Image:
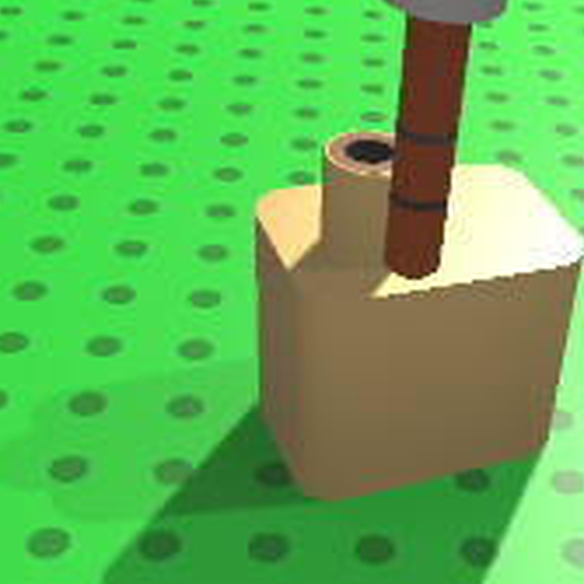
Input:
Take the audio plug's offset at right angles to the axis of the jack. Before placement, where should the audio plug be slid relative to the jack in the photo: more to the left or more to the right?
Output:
It should be slid more to the left.

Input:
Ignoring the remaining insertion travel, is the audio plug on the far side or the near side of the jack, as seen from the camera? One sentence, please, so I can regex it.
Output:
It is on the near side.

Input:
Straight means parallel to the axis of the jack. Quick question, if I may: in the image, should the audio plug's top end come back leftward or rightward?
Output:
It should come back 2° leftward.

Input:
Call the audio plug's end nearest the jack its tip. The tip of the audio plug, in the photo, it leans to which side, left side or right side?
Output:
left

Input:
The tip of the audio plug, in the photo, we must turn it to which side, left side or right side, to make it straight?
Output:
right
